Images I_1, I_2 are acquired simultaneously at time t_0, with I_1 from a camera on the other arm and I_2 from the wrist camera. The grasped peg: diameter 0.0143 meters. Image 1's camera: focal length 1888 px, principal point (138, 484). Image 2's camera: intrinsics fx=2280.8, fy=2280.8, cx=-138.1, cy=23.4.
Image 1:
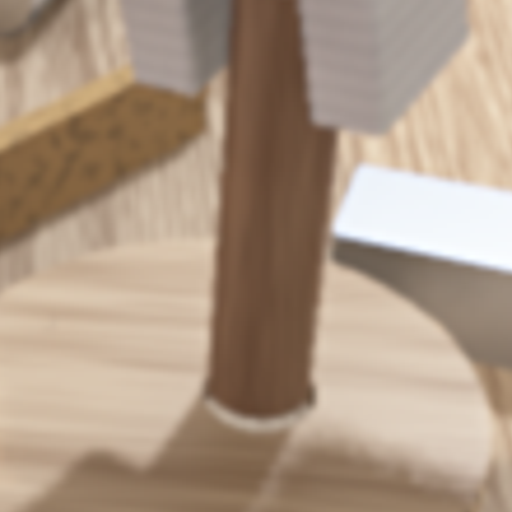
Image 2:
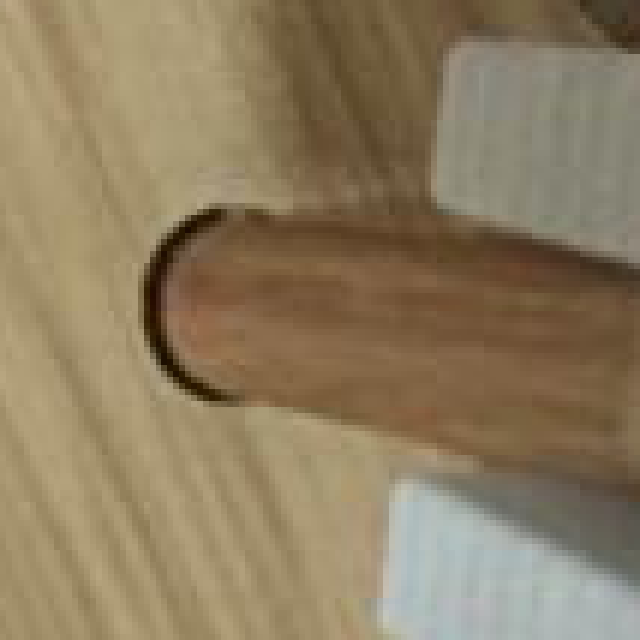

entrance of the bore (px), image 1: (259, 392)
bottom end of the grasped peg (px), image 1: (258, 385)
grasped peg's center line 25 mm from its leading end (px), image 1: (271, 237)
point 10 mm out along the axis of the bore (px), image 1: (264, 335)
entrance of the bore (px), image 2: (233, 304)
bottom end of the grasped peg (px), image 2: (247, 306)
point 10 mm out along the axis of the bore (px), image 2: (285, 312)
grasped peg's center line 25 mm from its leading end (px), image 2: (392, 329)
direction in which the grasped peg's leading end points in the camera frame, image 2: [-0.24, 0.06, 0.97]
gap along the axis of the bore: 1.6 mm
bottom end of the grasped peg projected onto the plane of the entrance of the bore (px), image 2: (239, 305)
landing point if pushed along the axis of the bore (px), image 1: (257, 394)
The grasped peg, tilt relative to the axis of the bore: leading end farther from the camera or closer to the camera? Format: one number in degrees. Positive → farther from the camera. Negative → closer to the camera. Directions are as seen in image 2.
-0.1
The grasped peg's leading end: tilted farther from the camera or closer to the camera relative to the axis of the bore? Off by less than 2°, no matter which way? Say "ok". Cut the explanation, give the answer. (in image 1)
ok
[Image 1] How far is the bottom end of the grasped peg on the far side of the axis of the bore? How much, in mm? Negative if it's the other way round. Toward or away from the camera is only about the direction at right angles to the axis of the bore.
-0.5
